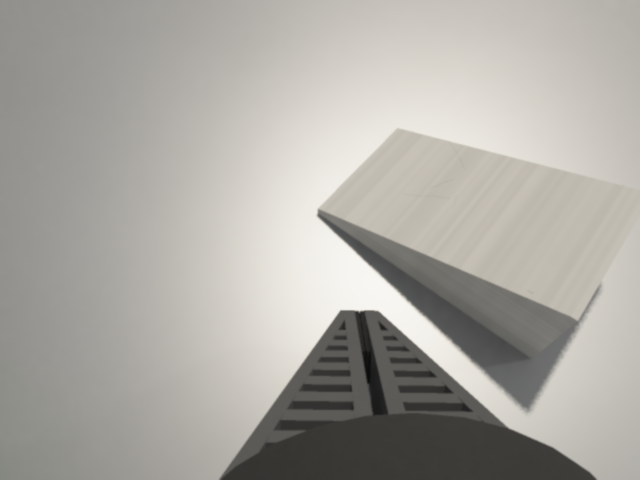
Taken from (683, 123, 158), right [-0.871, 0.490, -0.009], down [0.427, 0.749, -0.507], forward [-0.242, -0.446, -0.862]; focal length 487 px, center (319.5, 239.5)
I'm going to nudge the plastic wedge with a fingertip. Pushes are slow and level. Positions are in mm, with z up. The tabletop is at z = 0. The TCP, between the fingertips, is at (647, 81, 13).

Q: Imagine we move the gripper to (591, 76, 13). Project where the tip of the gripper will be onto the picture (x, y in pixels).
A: (488, 236)

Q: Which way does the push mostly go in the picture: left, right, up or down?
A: right

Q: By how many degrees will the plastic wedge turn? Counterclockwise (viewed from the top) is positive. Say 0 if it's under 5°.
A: 0

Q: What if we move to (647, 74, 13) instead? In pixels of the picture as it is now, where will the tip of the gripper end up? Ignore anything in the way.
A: (347, 307)

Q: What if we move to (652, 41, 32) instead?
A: (282, 206)
